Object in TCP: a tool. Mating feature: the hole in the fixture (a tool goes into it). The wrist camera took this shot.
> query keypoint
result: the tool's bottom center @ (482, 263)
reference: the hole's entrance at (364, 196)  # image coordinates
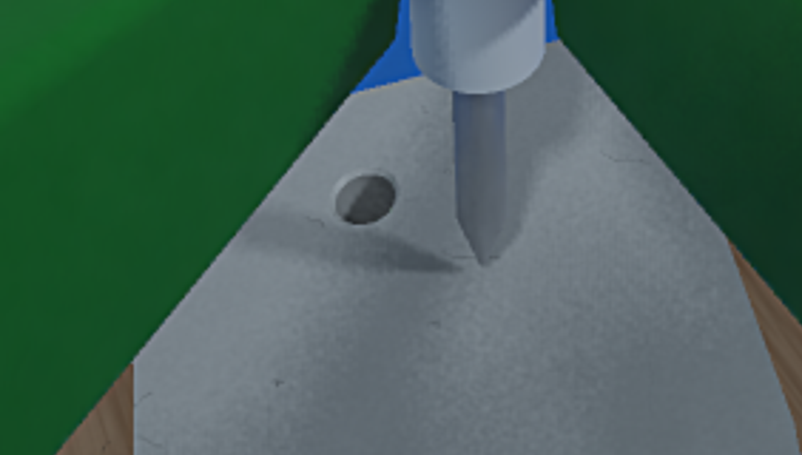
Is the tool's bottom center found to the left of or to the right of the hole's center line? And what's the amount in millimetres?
Right, 8.9 mm

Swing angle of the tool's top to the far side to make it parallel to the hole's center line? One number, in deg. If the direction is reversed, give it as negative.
0

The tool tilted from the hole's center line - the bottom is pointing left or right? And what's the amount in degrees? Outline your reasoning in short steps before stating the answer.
Bottom at (482, 263)
30 mm back along its center line: (477, 28)
If it were straight, that would be at (420, 44)
The difference has a component of 59.5 px right
At about 12.06 px/mm, that's 59.5 / 12.06 = 4.9 mm
Its top leans asin(4.9 / 30) = 9° that way, so its bottom points left
Final answer: Left, 9°

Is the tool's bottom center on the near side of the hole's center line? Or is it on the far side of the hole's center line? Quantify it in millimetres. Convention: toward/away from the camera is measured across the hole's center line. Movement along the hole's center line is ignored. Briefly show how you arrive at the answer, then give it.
Bottom at (482, 263), hole at (364, 196)
Gap along the axis ≈ 1.7 mm
Pushed straight in, it lands at (485, 274)
Its miss has a component of 113.5 px to the near side
Scale that way ≈ 8.29 px/mm
Offset = 113.5 / 8.29 = 13.7 mm
Final answer: Near side, 13.7 mm

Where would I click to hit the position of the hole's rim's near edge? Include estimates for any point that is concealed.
(370, 219)
